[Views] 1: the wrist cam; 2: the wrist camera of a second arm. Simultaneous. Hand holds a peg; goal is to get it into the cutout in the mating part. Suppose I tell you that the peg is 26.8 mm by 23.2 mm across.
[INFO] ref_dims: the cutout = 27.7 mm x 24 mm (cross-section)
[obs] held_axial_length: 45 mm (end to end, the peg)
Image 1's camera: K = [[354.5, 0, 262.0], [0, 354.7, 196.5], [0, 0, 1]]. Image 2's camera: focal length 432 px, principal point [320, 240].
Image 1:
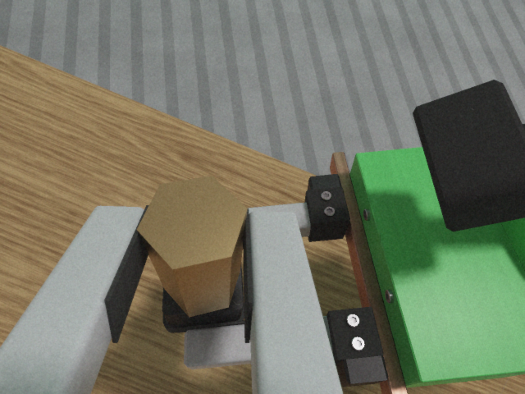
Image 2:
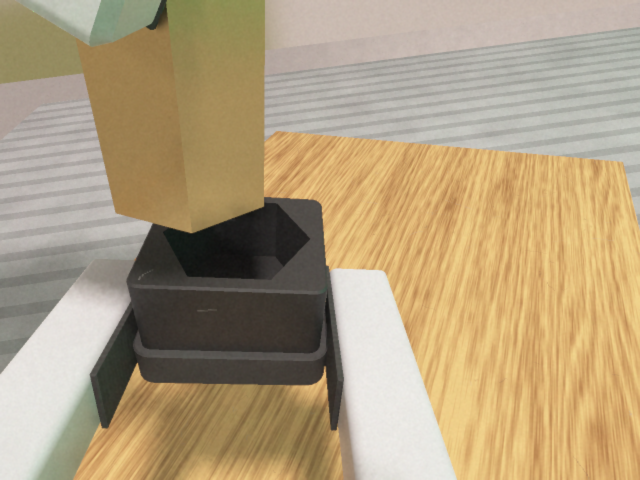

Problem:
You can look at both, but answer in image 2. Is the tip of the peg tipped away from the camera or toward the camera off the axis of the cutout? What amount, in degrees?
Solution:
2 deg toward

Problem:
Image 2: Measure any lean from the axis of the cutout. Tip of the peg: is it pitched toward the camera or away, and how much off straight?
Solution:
Toward, 2°

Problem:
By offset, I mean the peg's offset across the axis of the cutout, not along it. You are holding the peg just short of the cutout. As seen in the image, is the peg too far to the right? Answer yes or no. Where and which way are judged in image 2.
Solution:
No

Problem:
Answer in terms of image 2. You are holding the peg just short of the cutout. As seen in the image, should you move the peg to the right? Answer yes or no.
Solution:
Yes

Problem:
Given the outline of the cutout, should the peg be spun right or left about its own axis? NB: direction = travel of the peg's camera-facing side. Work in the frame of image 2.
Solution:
right

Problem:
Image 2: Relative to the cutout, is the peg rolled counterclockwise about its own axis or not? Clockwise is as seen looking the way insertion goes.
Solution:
no
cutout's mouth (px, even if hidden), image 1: [203, 268]
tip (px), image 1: [202, 279]
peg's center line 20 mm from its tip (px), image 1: [199, 257]
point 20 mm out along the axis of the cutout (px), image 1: [202, 247]
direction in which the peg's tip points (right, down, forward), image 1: [-0.09, 0.52, 0.85]
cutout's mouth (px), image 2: [237, 235]
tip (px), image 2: [193, 189]
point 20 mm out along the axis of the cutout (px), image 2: [234, 136]
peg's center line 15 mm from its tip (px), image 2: [184, 104]
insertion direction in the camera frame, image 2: [-0.09, 0.79, 0.60]
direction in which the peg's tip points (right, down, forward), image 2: [-0.08, 0.81, 0.58]
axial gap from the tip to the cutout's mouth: 10 mm
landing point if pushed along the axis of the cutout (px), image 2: [197, 233]
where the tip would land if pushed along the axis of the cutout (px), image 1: [203, 287]
